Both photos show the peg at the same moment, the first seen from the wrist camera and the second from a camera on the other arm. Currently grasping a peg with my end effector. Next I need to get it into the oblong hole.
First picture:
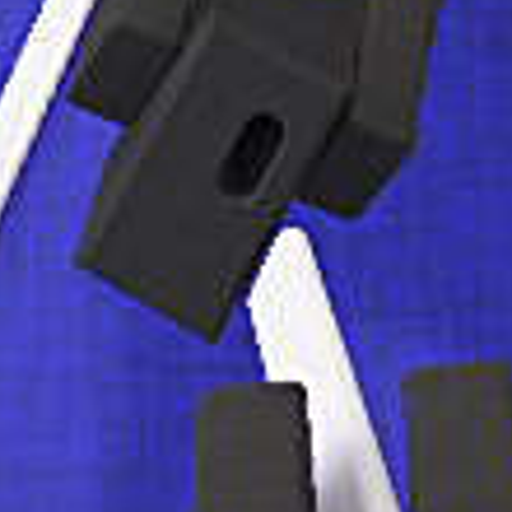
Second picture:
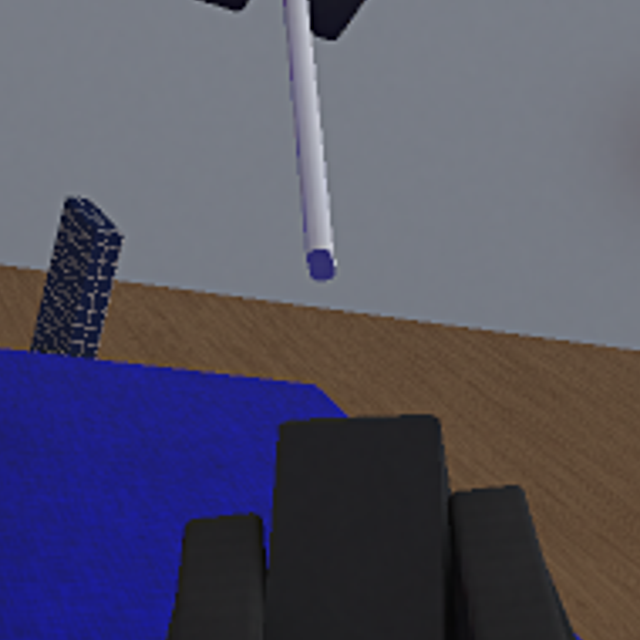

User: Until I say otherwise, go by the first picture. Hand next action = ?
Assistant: Swing the peg's rear end 10° left and 5° farther from the camera, pivoting on its leading end. Shift the peg 4.6 mm left. Then guide it straight in.
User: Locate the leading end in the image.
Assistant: x=278, y=273
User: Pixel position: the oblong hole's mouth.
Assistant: x=251, y=158
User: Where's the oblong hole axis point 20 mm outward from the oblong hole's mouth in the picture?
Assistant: x=237, y=241
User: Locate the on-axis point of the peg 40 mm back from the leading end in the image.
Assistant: x=337, y=470
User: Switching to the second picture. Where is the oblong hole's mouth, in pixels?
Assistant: x=347, y=466
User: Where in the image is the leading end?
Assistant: x=321, y=265
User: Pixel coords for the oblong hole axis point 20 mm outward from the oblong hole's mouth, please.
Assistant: x=352, y=313
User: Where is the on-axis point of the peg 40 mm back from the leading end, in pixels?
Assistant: x=296, y=14
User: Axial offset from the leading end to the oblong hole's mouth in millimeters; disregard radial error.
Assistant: 26.0 mm
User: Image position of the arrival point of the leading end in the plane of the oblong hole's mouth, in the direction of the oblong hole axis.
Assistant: x=310, y=459
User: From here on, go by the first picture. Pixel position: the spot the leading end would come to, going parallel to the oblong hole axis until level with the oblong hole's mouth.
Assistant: x=292, y=162
